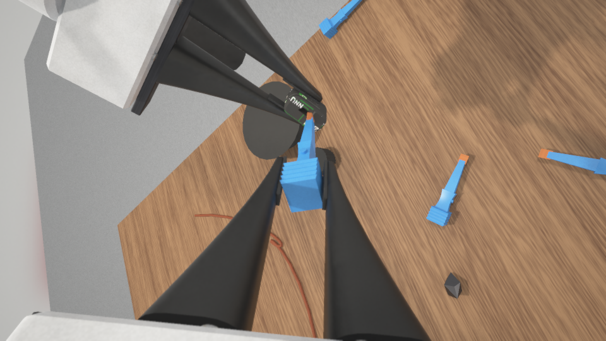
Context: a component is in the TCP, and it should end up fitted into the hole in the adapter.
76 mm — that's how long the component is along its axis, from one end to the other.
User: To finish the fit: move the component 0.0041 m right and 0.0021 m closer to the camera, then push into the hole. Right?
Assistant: No. That move goes the wrong way. Roll the component 39 degrees counterclockwise, as seen from its tail end. Shift the component 0.0041 m left and 0.0021 m closer to the camera. Then slide it straight in.

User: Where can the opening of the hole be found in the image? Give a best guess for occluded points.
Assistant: (305,112)

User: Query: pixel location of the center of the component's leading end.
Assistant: (311,117)

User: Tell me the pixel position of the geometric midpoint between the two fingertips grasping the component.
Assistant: (305,163)

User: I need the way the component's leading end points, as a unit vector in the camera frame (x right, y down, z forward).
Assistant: [0.07, -0.59, 0.80]

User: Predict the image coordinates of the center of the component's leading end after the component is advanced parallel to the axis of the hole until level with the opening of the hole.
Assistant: (311,115)

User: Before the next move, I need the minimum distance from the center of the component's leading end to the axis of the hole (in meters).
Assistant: 0.0046 m
